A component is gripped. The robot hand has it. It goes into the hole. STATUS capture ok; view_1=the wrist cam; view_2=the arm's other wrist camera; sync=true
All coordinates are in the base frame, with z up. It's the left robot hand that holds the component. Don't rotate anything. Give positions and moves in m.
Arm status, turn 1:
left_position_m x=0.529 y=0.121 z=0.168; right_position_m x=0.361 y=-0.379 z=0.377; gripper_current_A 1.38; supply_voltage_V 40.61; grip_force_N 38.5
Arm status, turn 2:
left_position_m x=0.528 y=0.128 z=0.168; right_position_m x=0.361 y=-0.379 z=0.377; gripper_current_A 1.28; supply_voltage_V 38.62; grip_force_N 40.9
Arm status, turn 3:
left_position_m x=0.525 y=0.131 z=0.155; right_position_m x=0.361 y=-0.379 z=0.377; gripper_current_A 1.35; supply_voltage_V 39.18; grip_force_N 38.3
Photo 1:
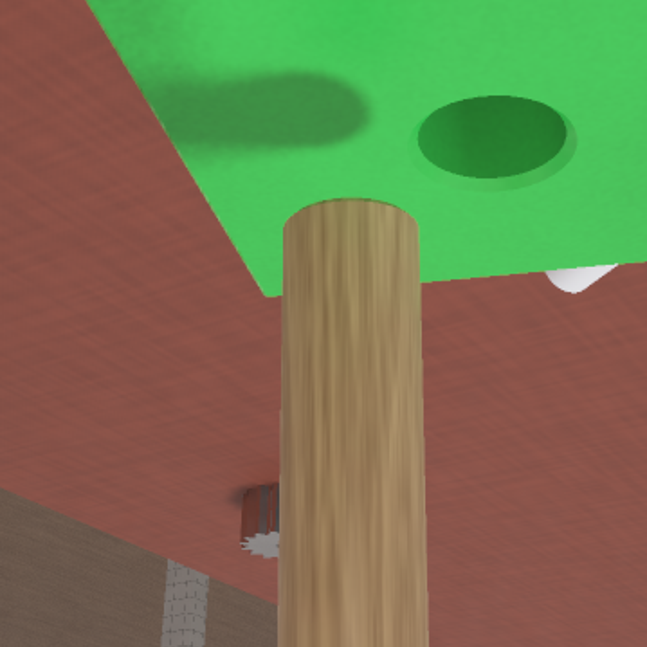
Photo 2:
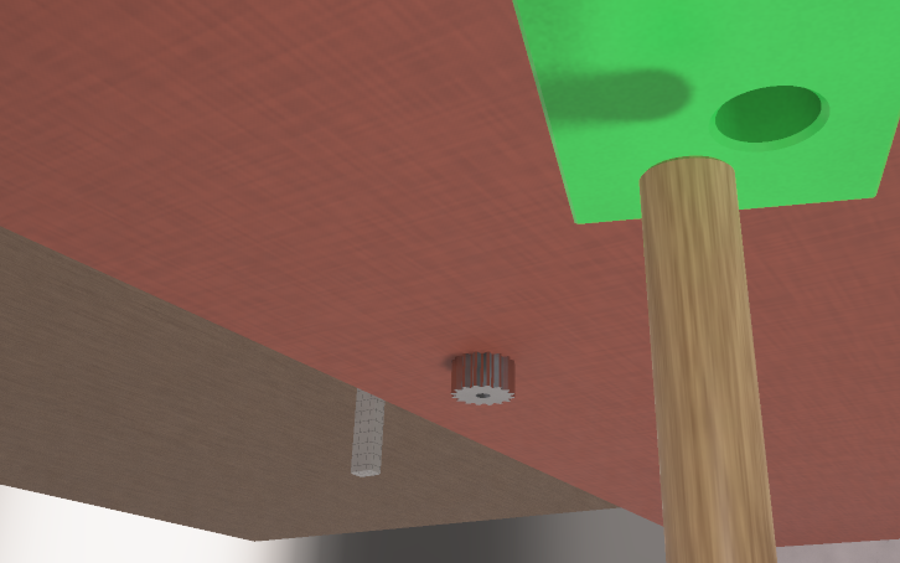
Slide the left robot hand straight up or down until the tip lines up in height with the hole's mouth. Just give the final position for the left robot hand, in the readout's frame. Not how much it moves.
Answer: x=0.525 y=0.131 z=0.143

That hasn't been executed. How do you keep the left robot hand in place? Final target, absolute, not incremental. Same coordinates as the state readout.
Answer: x=0.525 y=0.131 z=0.155
